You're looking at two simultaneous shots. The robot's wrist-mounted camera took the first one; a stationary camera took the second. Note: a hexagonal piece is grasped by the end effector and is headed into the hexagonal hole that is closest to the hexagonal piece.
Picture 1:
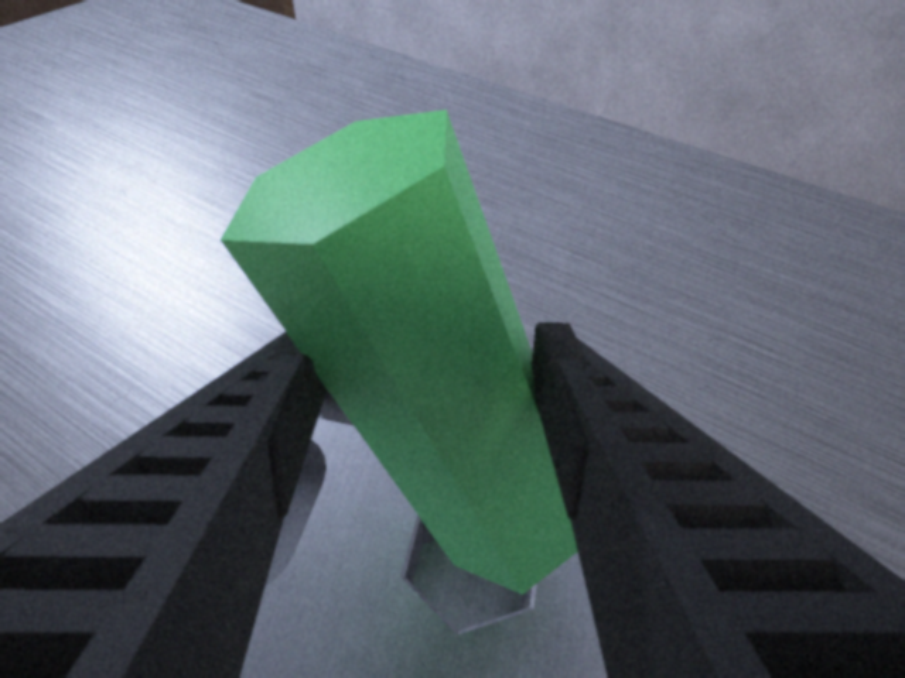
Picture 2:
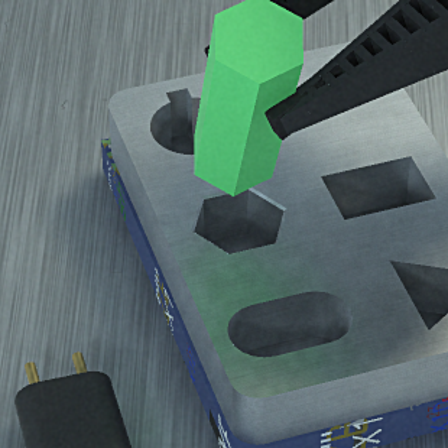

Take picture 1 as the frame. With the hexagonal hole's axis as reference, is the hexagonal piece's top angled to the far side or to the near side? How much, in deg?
Far side, 1 deg

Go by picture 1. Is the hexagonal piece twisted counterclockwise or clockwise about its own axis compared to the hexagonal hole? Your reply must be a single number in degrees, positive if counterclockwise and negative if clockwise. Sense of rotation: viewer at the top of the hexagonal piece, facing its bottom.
13

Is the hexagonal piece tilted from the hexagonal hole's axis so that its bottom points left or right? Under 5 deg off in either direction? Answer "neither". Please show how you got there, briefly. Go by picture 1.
Bottom at [516, 519]
50 mm back along its center line: [441, 373]
If it were straight, that would be at [553, 388]
The difference has a component of 114.1 px left
At about 5.94 px/mm, that's 114.1 / 5.94 = 19.2 mm
Its top leans asin(19.2 / 50) = 23° that way, so its bottom points right
Answer: Right
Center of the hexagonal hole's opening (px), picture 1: [473, 554]
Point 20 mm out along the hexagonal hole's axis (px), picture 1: [479, 522]
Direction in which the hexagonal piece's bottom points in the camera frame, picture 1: [0.33, 0.70, 0.63]
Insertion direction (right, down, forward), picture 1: [-0.04, 0.66, 0.75]
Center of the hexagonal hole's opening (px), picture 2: [239, 219]
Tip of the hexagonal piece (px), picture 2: [233, 155]
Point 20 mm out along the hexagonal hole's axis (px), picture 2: [239, 181]
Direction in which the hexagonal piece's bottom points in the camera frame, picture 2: [-0.09, 0.34, 0.94]
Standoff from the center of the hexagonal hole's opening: 26.5 mm
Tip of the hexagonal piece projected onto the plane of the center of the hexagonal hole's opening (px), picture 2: [232, 205]
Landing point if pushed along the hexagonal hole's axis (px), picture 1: [504, 561]

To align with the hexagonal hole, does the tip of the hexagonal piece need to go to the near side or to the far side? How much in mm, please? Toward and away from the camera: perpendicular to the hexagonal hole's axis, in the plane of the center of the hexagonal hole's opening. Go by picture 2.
Near side, 7.8 mm
